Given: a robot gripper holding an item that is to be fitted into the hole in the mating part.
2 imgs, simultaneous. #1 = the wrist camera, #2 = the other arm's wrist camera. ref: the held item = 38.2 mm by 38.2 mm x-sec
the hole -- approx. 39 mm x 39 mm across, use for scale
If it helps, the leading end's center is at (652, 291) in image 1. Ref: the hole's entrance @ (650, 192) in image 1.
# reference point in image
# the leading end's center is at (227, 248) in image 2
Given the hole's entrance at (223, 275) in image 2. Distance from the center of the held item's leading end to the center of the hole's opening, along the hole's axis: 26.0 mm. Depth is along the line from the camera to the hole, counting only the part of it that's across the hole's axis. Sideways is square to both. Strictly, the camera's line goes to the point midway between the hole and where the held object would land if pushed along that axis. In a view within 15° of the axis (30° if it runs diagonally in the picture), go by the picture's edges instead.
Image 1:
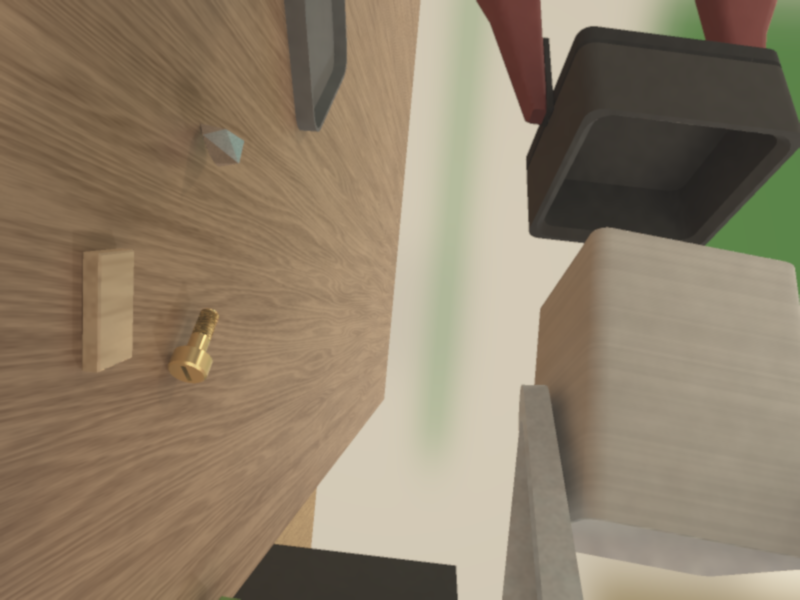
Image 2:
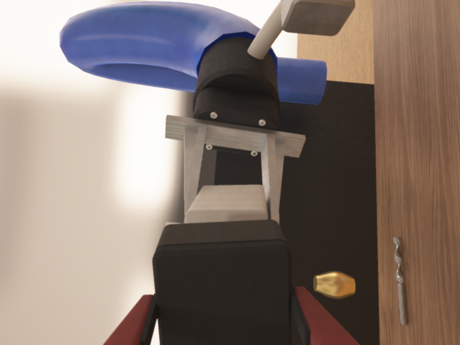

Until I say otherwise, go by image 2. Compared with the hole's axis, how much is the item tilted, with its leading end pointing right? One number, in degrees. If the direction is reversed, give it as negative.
-6

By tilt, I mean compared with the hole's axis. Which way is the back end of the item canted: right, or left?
It's canted right.

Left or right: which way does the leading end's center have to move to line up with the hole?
Left

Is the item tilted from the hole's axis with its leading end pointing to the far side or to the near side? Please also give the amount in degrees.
2° to the near side

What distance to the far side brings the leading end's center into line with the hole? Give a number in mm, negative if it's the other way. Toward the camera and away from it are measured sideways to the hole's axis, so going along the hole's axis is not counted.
-0.7

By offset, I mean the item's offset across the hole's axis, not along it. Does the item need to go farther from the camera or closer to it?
Closer to the camera, by 0.7 mm.

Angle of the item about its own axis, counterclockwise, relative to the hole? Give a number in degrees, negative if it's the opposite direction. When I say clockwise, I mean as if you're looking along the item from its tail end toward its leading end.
0

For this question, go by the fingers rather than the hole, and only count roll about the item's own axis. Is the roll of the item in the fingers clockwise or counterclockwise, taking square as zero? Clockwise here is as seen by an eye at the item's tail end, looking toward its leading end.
Clockwise
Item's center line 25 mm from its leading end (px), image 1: (653, 405)
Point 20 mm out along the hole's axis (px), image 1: (662, 266)
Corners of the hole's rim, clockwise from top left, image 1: (599, 120), (786, 143), (689, 247), (541, 231)
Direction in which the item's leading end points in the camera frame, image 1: [0.17, -0.88, 0.45]
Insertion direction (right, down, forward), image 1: [0.07, -0.88, 0.48]
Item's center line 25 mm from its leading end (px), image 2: (230, 230)
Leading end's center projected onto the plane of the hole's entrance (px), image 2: (229, 276)
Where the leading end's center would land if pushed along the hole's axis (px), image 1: (637, 192)

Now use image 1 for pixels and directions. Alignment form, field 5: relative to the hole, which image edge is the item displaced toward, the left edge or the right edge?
Left edge
